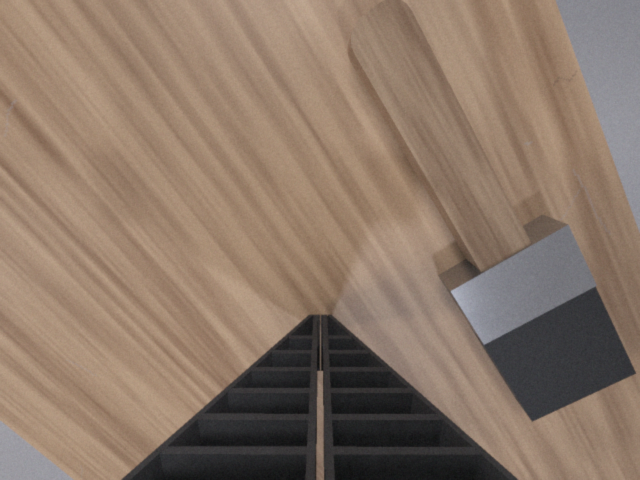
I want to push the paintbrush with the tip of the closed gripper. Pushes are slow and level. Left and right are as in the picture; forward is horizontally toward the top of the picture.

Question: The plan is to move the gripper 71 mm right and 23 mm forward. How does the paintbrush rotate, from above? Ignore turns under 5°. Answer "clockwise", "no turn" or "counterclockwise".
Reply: counterclockwise
